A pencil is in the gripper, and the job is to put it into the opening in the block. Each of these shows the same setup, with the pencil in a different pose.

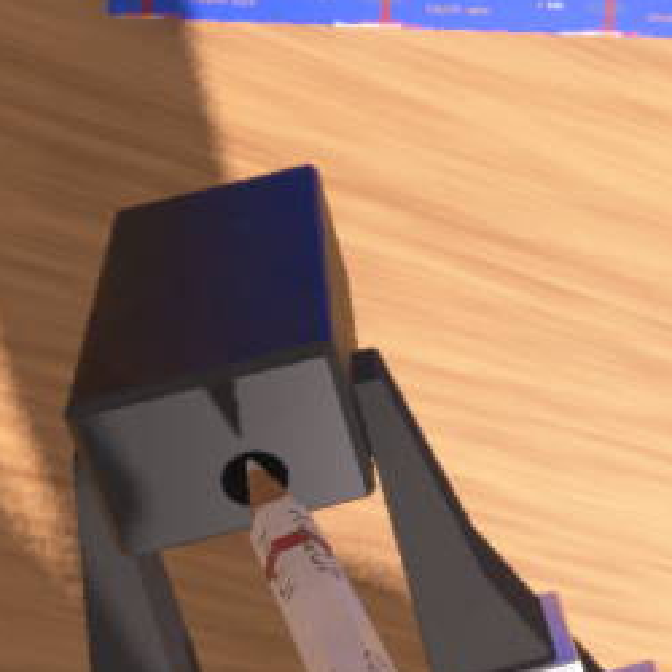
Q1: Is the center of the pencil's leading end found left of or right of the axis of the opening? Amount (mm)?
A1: Left, 0.7 mm
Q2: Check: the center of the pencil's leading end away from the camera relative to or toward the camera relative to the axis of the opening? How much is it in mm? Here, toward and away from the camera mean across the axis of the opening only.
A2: Toward, 4.7 mm

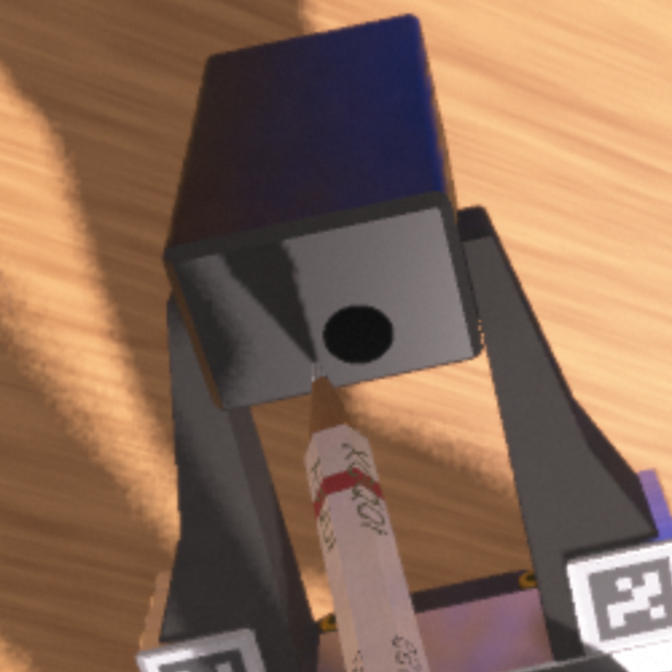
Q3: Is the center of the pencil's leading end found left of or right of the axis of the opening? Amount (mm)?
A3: Left, 5.3 mm
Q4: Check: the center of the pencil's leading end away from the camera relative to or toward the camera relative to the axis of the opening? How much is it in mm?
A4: Away, 4.2 mm

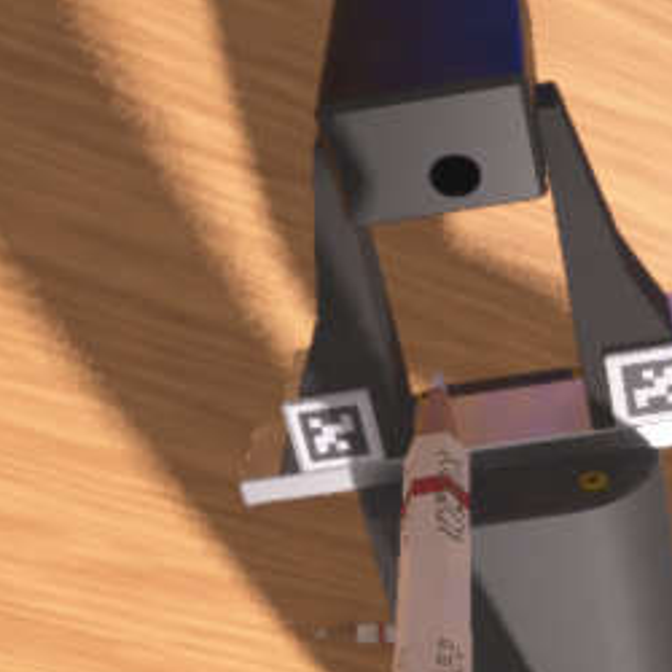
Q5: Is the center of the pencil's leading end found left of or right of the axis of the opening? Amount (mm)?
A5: Left, 2.1 mm
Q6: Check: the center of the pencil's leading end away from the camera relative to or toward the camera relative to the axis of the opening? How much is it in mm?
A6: Toward, 8.6 mm

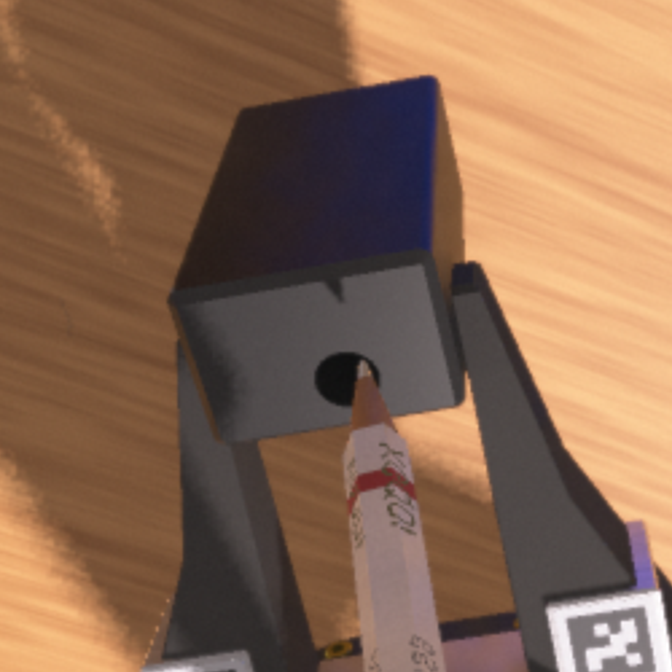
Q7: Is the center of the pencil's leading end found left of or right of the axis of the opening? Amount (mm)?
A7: Right, 1.8 mm
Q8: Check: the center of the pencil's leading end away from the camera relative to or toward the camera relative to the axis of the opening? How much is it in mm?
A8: Toward, 7.3 mm

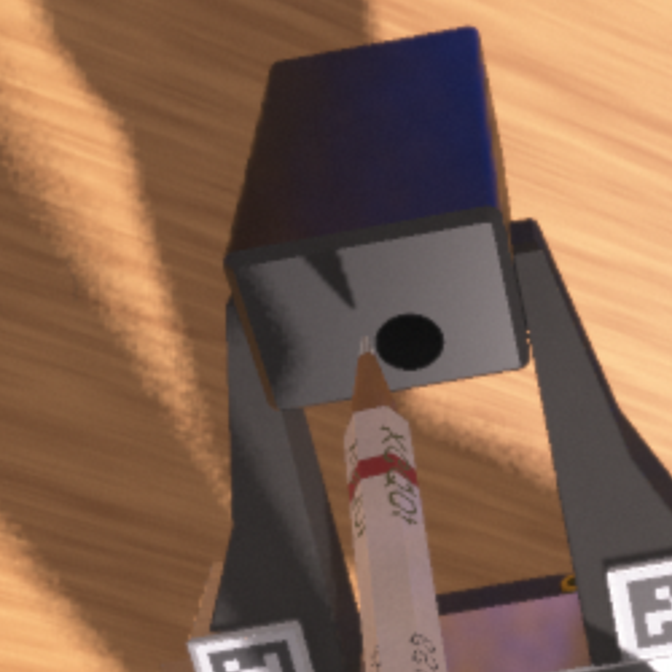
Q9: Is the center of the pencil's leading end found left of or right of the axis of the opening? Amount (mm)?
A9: Left, 5.8 mm
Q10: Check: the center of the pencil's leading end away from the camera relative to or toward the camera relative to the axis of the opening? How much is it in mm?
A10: Toward, 2.8 mm

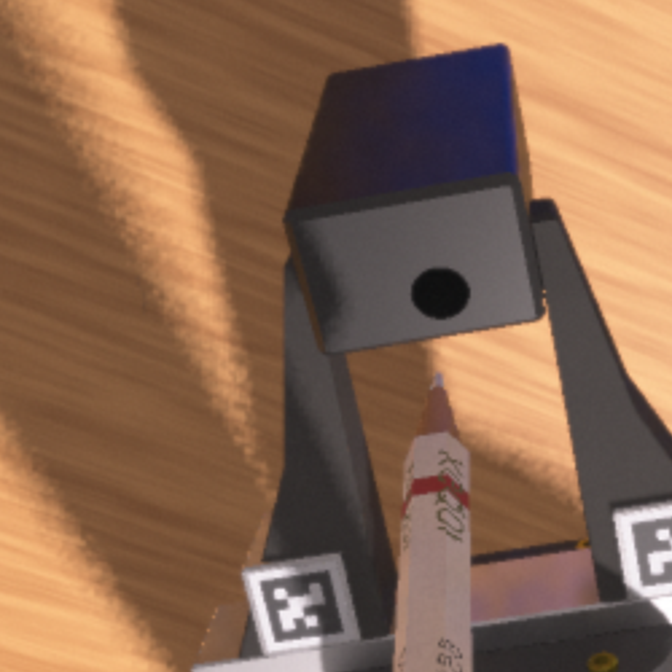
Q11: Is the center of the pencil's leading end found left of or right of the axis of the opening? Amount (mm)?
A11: Right, 0.3 mm
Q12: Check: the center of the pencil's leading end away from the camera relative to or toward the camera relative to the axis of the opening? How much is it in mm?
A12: Toward, 3.9 mm

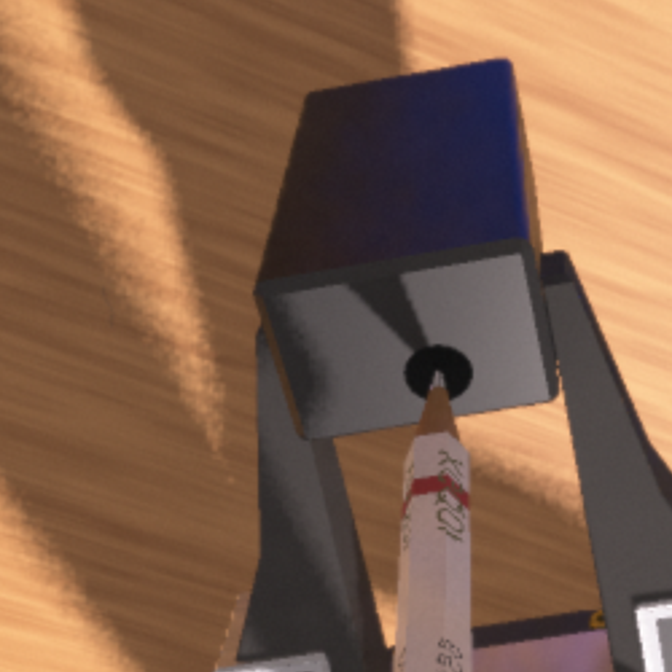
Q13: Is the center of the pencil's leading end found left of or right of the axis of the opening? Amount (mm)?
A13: 0.0 mm
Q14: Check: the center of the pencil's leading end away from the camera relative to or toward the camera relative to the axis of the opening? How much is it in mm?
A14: 0.0 mm

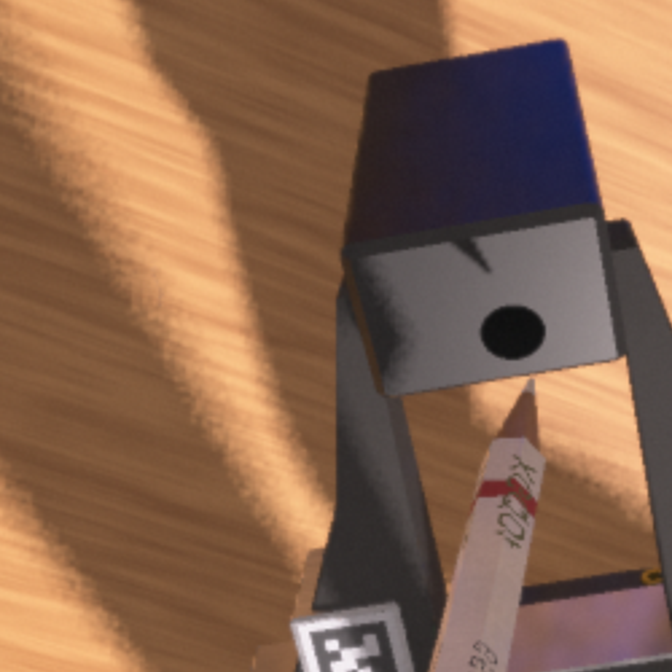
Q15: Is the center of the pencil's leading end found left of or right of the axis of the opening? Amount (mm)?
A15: Right, 2.0 mm
